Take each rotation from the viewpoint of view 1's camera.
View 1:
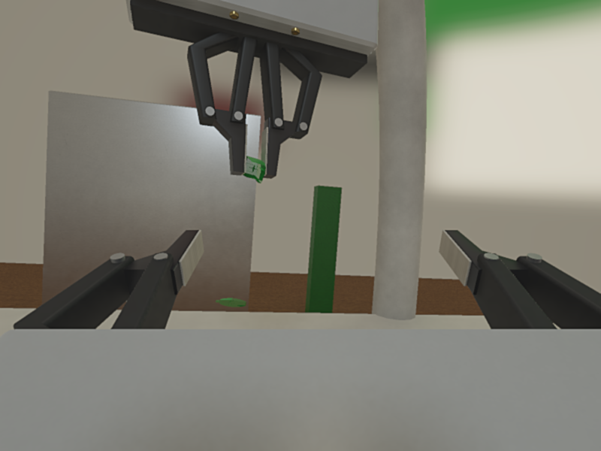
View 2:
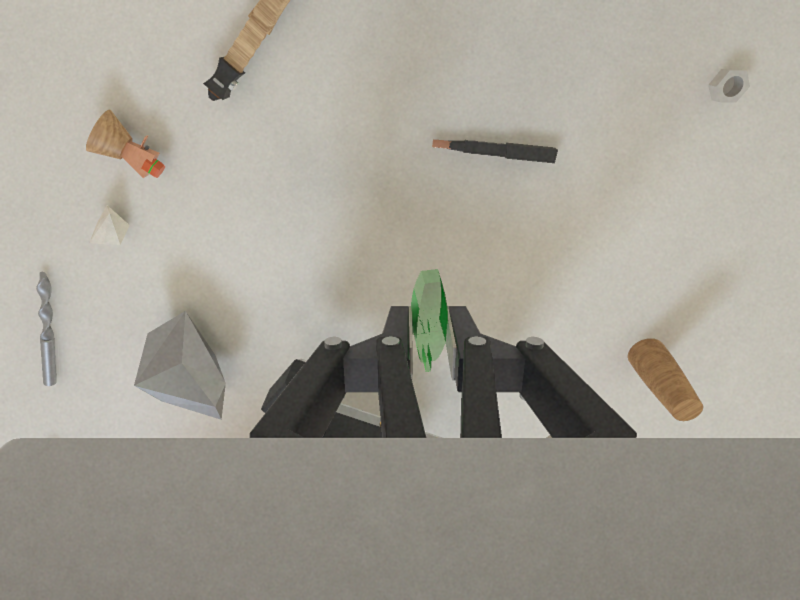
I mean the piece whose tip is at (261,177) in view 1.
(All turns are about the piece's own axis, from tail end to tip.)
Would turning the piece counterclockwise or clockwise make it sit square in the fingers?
Counterclockwise
